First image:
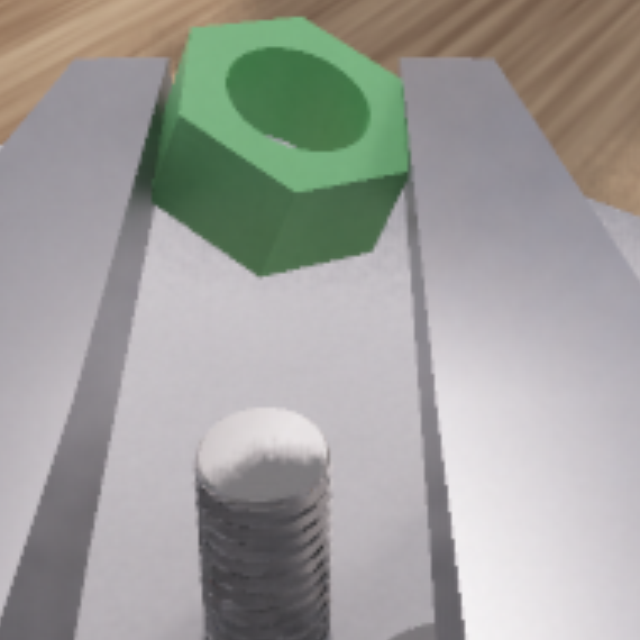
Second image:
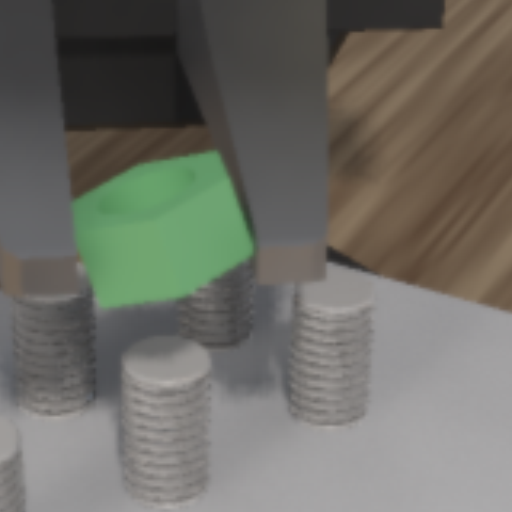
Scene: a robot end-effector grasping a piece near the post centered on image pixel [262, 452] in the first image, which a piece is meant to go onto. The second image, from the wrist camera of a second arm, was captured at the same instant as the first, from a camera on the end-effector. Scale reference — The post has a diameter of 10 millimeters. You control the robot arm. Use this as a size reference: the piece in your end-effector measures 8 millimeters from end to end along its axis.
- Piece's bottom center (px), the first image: (264, 183)
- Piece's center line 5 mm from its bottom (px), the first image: (284, 133)
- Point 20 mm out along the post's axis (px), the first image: (255, 219)
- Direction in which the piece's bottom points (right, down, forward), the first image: [-0.31, 0.77, 0.56]
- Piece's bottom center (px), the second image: (174, 266)
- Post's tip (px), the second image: (166, 357)
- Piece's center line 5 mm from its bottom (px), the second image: (158, 222)
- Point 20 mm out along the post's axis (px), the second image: (166, 195)
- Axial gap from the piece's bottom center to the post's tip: 16.7 mm
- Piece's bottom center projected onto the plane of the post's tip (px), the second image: (174, 404)
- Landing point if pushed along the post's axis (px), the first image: (269, 365)
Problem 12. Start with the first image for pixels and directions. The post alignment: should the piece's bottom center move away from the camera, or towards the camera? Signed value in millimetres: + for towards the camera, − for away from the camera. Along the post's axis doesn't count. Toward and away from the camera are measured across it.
+9.2
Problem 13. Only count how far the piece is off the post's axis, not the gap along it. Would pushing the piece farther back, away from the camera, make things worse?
Yes
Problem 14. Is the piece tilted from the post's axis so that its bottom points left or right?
Left
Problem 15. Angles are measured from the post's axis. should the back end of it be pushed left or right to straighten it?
left
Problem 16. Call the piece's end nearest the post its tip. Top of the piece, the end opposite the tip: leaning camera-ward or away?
Camera-ward
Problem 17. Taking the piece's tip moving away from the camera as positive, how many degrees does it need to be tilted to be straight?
-12°
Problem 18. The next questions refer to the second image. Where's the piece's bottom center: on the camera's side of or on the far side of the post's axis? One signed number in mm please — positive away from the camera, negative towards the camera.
-9.1
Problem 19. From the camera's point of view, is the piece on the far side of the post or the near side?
The near side
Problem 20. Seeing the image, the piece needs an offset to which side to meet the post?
The left
